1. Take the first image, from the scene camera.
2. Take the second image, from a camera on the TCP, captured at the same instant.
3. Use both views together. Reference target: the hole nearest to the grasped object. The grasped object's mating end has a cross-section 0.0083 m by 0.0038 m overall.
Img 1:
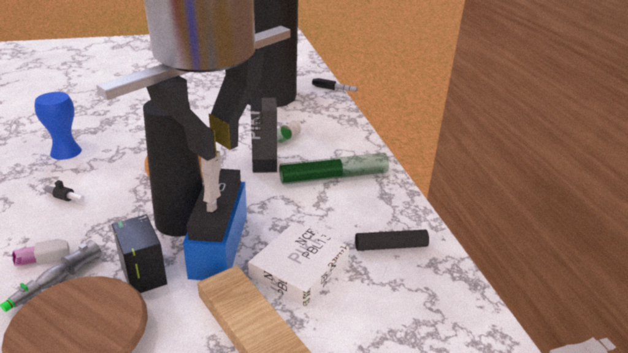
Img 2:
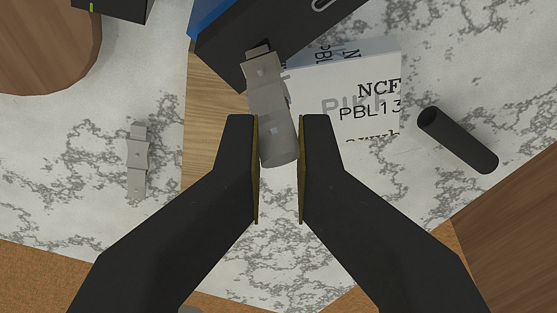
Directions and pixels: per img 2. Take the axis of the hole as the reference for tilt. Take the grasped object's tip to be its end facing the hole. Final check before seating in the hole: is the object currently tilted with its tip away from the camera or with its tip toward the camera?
It is tilted with its tip 4° away from the camera.
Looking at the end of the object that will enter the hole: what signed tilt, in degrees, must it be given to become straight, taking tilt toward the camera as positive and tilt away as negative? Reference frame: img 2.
4°
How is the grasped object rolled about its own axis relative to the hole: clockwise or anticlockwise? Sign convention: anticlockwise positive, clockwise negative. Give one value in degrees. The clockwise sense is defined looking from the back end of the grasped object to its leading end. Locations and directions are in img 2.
-22
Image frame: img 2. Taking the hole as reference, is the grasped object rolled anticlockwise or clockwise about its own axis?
clockwise
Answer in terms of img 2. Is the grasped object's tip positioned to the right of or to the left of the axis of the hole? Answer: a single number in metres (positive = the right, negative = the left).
-0.0012
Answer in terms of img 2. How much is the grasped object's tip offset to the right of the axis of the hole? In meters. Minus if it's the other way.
-0.0012
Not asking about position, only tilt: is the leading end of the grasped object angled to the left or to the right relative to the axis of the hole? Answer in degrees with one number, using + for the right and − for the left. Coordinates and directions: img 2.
-6
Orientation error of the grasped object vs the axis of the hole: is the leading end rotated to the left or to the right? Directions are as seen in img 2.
left
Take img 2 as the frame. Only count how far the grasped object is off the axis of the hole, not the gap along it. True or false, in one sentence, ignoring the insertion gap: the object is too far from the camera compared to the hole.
True, it is too far from the camera.
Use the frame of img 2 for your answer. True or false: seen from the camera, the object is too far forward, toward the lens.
False
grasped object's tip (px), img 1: (212, 209)
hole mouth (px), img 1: (213, 209)
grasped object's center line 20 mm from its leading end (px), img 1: (211, 185)
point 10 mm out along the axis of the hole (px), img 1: (212, 198)
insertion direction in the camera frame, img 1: [-0.03, 0.84, 0.55]
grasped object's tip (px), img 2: (257, 52)
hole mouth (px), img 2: (261, 48)
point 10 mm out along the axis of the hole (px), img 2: (261, 63)
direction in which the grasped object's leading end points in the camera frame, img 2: [-0.14, -0.63, 0.76]
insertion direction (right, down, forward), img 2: [-0.03, -0.69, 0.72]
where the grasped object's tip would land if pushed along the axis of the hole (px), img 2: (257, 51)
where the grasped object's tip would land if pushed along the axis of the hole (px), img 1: (212, 210)
